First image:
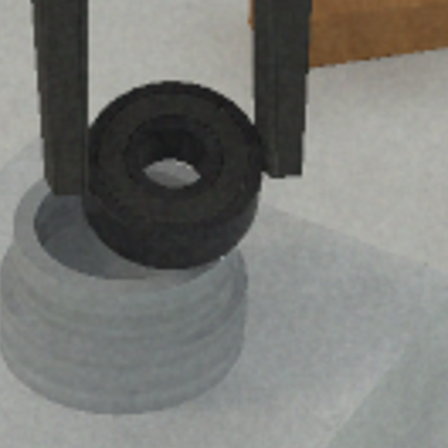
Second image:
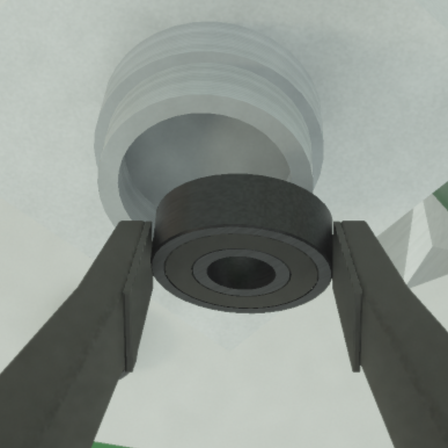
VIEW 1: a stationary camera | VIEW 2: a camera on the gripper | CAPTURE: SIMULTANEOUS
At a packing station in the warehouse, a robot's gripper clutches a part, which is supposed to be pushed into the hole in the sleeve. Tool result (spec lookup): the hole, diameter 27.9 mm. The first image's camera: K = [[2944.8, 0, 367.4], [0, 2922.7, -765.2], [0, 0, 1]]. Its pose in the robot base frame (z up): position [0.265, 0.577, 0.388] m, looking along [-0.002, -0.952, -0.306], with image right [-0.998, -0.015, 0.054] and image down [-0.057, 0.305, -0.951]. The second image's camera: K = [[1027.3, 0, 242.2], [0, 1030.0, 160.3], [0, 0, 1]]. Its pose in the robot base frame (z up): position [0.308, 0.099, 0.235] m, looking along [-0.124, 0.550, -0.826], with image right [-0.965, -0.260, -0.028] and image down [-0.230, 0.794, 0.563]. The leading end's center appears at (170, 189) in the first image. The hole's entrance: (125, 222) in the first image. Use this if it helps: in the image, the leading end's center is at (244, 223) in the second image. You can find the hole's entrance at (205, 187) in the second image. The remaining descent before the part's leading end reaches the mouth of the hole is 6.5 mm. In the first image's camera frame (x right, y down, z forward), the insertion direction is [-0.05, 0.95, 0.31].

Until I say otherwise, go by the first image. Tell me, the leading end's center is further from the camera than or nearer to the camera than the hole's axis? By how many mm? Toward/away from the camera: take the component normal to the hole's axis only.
1 mm nearer
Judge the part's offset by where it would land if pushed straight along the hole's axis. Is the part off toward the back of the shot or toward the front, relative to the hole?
Toward the front
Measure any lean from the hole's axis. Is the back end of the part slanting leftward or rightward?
It slants rightward.
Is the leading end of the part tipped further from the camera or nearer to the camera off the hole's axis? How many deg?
20.9° further
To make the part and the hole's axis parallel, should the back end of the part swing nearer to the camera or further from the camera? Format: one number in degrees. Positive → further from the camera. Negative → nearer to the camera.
20.9
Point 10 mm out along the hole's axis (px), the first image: (127, 167)
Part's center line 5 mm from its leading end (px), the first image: (172, 171)
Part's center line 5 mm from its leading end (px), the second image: (242, 251)
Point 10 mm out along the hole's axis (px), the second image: (201, 226)
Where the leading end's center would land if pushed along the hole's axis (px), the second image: (245, 198)
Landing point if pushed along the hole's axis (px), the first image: (168, 225)
